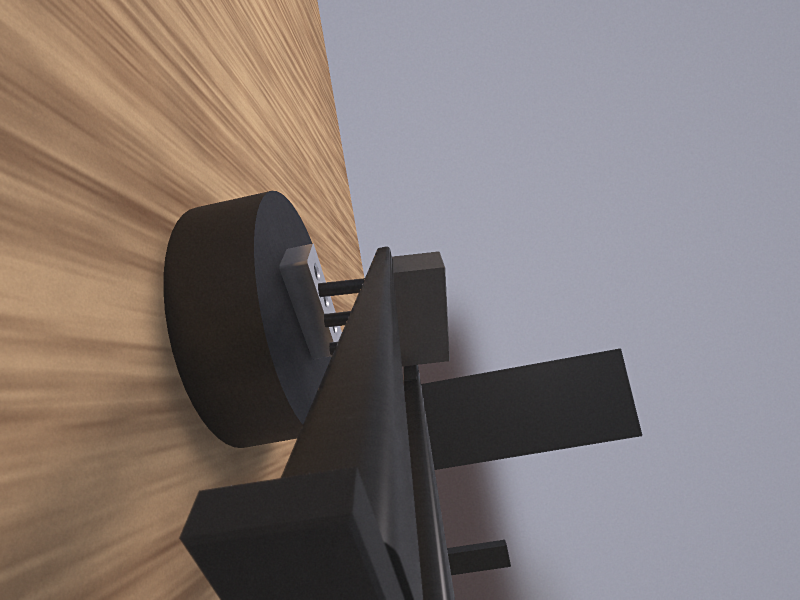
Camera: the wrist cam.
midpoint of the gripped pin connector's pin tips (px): [324, 320]
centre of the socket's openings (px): [326, 300]
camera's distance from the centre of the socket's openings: 19.6 cm
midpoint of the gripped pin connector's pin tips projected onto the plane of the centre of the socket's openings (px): [319, 321]
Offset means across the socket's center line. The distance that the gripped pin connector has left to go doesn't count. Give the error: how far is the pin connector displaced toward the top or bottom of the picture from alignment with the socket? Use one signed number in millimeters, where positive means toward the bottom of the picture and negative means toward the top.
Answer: +7.3 mm
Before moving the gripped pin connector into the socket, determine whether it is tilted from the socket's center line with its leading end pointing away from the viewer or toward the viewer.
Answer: toward
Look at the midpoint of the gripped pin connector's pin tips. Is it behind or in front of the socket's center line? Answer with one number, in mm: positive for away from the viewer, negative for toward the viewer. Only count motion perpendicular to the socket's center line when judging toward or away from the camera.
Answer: -16.2
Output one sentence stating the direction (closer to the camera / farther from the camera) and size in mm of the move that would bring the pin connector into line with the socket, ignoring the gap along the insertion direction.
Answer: Move it 16.2 mm farther from the camera.
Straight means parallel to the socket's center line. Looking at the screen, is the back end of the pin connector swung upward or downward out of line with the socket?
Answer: downward
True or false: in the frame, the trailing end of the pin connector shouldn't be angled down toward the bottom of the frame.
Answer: True
